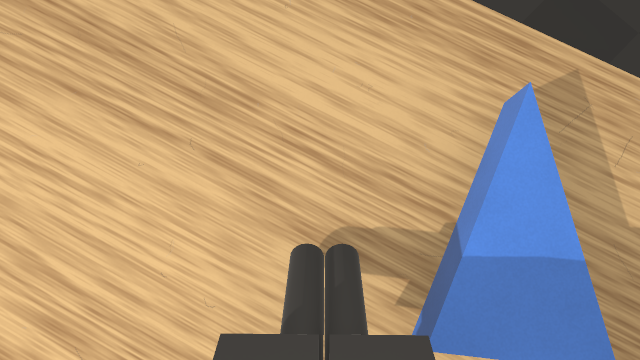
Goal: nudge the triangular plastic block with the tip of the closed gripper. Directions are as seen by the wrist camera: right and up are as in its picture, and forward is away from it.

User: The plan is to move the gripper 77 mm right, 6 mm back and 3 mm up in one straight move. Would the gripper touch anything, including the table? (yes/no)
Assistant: yes

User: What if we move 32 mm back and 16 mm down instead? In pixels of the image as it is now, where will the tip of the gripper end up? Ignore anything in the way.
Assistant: [326, 353]

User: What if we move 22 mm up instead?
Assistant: [324, 185]

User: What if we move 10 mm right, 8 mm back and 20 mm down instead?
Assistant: [361, 333]
